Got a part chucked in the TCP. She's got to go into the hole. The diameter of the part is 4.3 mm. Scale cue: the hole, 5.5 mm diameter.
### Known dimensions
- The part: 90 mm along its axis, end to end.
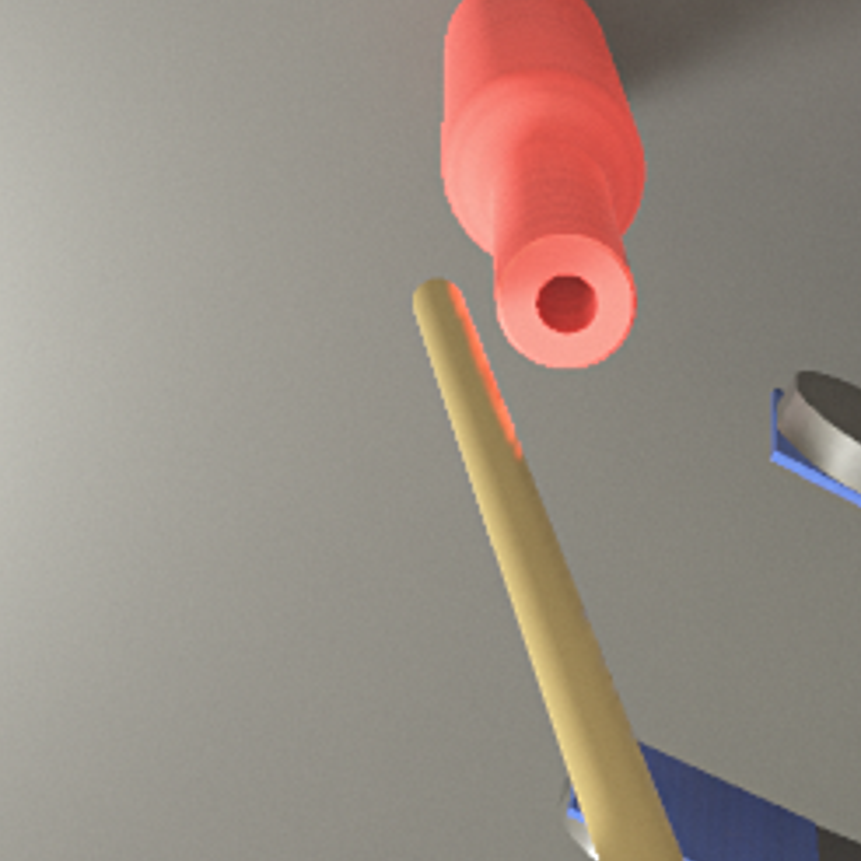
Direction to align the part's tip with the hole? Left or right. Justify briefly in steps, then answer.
Leading end at (437, 301), hole at (567, 304)
Gap along the axis ≈ 0.5 mm
Pushed straight in, it lands at (437, 299)
Its miss has a component of 129.2 px left
Scale that way ≈ 11.45 px/mm
Offset = 129.2 / 11.45 = 11.3 mm
Answer: right
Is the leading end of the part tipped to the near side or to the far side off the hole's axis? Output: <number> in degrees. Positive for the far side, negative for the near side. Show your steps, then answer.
Leading end at (437, 301)
50 mm back along its center line: (553, 620)
If it were straight, that would be at (429, 587)
The difference has a component of 45.7 px to the far side
At about 13.76 px/mm, that's 45.7 / 13.76 = 3.3 mm
Its back end leans asin(3.3 / 50) = 4° that way, so its leading end points to the near side
Answer: -4
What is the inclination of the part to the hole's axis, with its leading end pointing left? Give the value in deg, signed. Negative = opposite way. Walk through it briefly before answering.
Leading end at (437, 301)
50 mm back along its center line: (553, 620)
If it were straight, that would be at (429, 587)
The difference has a component of 120.4 px right
At about 16.19 px/mm, that's 120.4 / 16.19 = 7.4 mm
Its back end leans asin(7.4 / 50) = 9° that way, so its leading end points left
Answer: 9
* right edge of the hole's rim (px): (598, 303)
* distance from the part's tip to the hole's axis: 11.3 mm
